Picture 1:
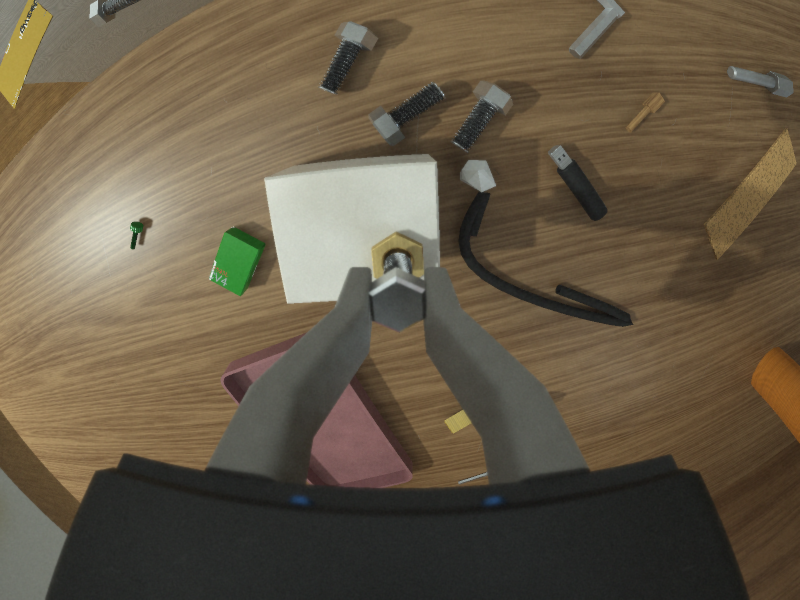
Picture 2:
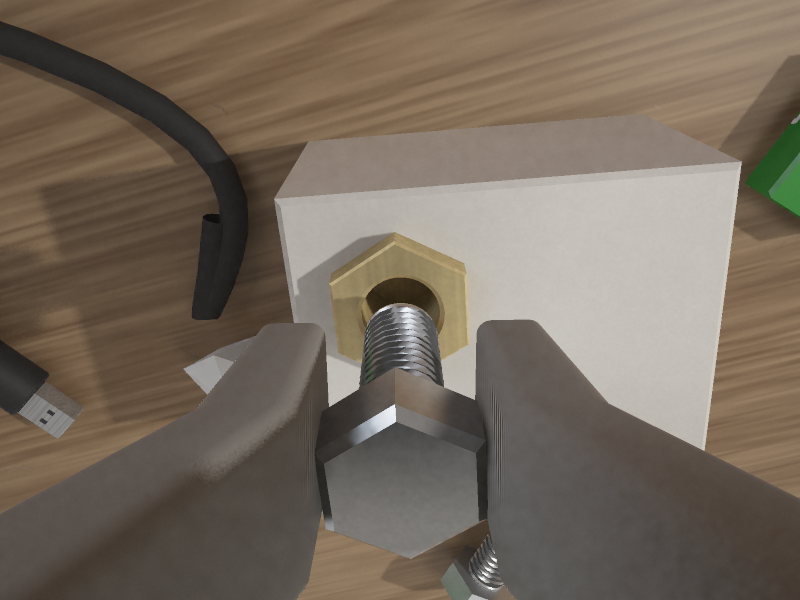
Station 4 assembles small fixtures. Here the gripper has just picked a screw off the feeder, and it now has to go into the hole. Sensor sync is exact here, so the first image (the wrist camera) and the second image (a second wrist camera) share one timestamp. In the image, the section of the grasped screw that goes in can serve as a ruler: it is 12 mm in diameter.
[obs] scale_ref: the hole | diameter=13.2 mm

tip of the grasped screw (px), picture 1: (398, 265)
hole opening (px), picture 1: (397, 262)
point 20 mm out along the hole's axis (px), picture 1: (397, 281)
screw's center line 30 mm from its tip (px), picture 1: (397, 296)
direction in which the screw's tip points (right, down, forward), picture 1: [0.00, -0.45, 0.89]
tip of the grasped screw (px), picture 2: (400, 334)
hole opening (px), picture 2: (400, 315)
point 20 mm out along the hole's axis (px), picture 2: (401, 376)
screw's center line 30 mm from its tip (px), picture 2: (402, 447)
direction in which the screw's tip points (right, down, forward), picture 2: [-0.01, -0.41, 0.91]
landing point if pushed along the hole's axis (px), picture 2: (400, 320)
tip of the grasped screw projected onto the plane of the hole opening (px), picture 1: (398, 260)
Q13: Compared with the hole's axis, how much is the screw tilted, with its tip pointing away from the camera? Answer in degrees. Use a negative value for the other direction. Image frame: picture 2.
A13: 0
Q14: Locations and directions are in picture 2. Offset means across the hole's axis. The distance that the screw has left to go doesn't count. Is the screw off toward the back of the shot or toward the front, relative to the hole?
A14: Toward the back
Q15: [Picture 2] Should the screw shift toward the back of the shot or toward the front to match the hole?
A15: Toward the front
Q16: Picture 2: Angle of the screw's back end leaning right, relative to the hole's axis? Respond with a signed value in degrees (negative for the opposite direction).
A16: 0
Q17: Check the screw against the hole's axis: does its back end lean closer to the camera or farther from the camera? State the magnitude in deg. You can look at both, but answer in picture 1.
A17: 0°
